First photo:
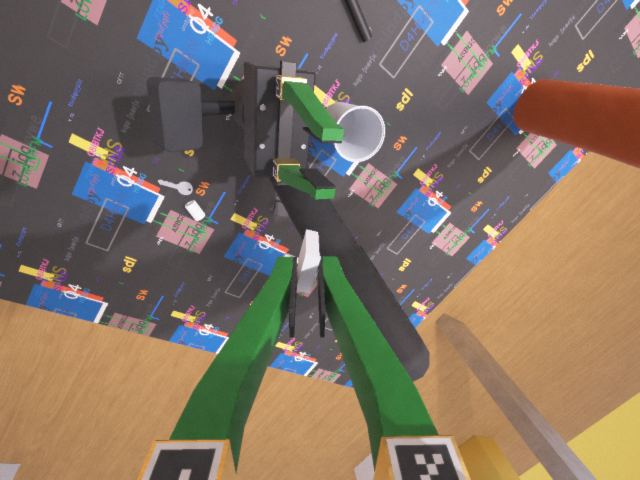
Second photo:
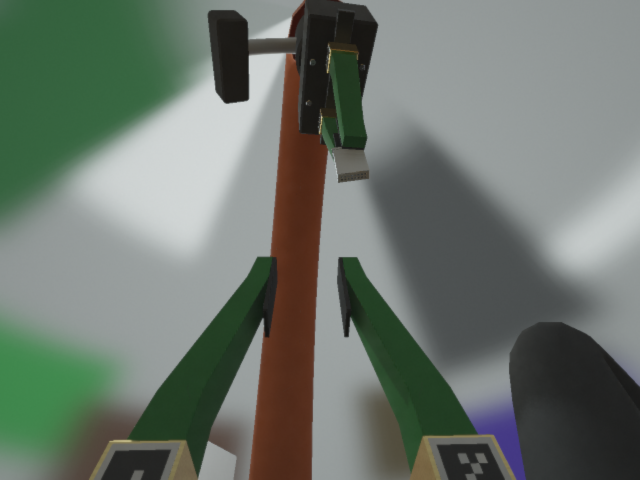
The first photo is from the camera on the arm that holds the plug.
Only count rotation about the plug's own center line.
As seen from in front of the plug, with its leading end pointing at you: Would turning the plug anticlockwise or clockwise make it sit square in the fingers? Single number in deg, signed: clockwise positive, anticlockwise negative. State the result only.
13.4
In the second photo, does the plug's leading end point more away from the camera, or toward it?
Toward
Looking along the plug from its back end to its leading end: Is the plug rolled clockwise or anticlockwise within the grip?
Clockwise
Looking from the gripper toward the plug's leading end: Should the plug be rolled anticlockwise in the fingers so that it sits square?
Yes
